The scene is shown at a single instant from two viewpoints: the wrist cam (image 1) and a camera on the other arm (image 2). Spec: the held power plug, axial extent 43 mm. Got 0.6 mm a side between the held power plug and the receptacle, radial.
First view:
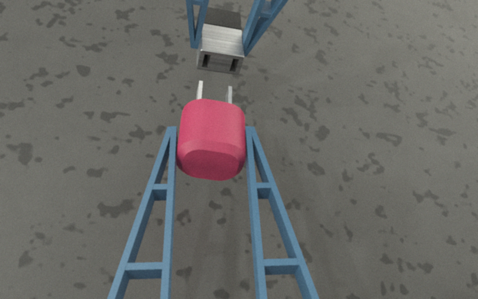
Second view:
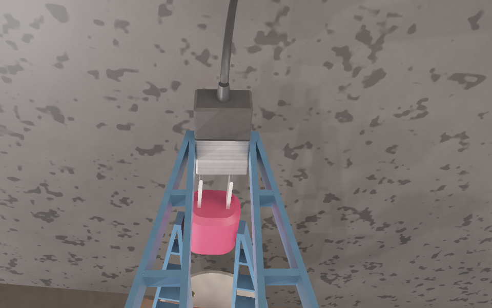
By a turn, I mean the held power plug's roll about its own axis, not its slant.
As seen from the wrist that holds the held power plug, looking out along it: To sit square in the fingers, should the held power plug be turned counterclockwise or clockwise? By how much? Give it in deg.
counterclockwise, 10°
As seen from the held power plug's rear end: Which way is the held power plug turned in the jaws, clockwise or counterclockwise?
clockwise
